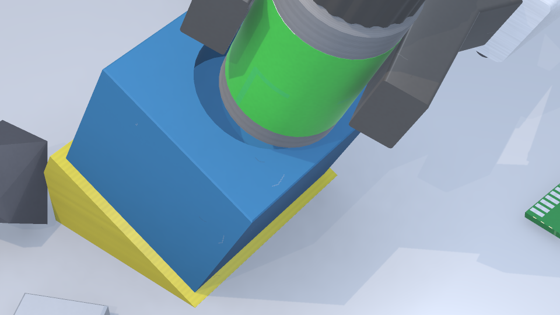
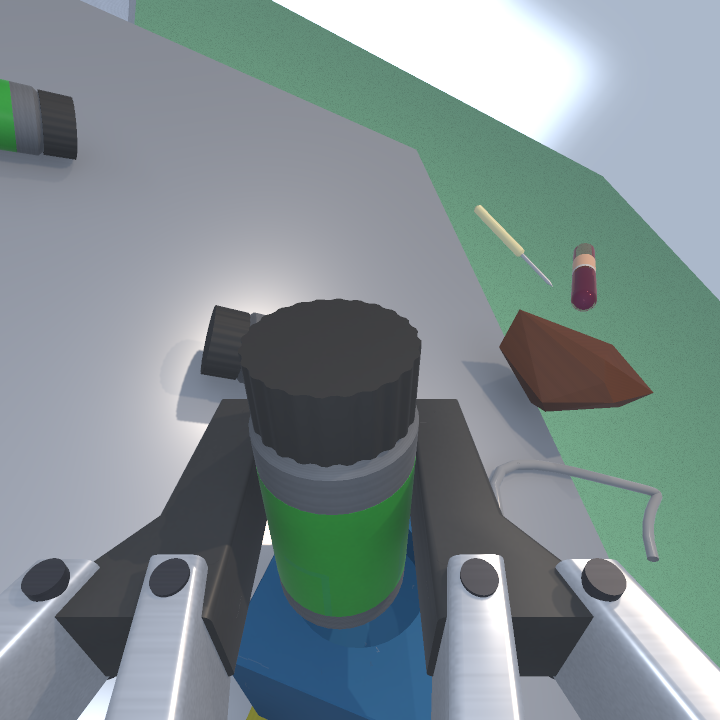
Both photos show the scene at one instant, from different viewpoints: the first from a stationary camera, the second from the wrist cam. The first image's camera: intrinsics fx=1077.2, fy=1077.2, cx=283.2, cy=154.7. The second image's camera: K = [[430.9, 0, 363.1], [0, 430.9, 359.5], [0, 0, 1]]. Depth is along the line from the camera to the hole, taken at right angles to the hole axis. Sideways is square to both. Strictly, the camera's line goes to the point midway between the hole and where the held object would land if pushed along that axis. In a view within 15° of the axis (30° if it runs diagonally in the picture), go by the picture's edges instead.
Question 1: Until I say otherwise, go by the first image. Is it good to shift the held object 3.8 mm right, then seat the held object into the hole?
No. That move goes the wrong way. Swing the held object's rear end 3° away from the camera, pivoting on its leading end. Move the held object 3.8 mm left. Then guide it straight in.
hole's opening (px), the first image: (262, 86)
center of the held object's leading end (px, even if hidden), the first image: (278, 94)
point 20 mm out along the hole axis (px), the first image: (296, 34)
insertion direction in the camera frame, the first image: [-0.35, 0.45, 0.82]
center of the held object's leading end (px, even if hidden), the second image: (342, 567)
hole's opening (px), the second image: (359, 570)
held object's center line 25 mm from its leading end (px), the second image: (338, 494)
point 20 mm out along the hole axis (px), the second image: (356, 519)
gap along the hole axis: 0.8 mm
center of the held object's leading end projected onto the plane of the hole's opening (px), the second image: (342, 569)
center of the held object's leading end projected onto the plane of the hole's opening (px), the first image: (276, 96)
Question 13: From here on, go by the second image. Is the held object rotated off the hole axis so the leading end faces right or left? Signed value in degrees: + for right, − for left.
-2
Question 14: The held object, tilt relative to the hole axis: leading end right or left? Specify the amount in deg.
2° left
